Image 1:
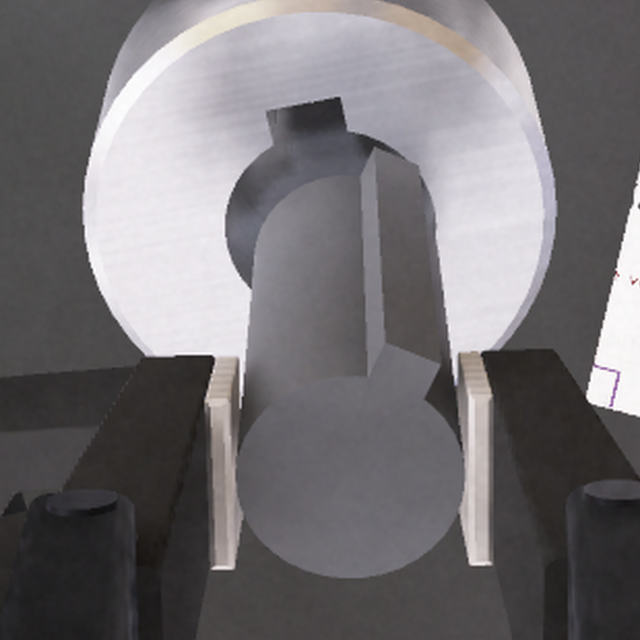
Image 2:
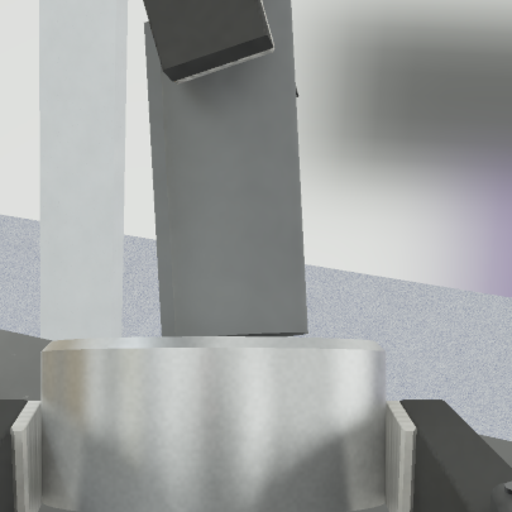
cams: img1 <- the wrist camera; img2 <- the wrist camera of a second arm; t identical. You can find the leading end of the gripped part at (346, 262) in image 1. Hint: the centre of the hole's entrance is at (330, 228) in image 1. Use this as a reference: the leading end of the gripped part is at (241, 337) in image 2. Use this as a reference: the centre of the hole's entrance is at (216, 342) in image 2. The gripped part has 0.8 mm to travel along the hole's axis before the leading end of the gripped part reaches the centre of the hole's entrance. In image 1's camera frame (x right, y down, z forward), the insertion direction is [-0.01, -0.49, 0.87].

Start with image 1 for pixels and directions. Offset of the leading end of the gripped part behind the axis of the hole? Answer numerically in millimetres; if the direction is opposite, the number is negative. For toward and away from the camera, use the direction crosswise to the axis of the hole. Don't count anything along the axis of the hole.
+4
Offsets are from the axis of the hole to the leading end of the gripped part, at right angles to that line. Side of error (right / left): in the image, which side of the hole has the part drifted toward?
Right
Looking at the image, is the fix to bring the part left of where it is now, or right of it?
The fix is to bring it left.
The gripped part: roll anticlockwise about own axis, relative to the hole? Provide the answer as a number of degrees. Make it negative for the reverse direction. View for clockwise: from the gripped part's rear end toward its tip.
-34.9
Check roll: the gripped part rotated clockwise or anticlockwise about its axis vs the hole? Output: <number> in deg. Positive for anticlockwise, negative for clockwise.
-34.9
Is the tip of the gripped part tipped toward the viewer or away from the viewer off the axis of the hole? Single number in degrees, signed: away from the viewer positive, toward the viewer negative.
+3.1
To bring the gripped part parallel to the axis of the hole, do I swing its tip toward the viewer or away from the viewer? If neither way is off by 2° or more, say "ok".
Toward
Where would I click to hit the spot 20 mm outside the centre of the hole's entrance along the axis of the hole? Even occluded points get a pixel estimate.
(331, 315)
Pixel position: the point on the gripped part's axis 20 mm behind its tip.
(348, 341)
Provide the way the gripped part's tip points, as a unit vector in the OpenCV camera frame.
[-0.01, -0.44, 0.90]
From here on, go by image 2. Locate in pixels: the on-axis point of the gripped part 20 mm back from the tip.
(234, 201)
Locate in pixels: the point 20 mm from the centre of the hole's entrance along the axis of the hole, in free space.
(216, 206)
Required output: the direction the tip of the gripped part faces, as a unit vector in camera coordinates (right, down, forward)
[0.05, 1.00, 0.05]
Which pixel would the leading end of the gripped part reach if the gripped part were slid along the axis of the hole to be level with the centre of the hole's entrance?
(241, 342)
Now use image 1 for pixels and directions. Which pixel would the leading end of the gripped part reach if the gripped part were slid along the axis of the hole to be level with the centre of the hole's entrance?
(346, 258)
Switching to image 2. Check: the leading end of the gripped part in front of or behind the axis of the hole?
Behind
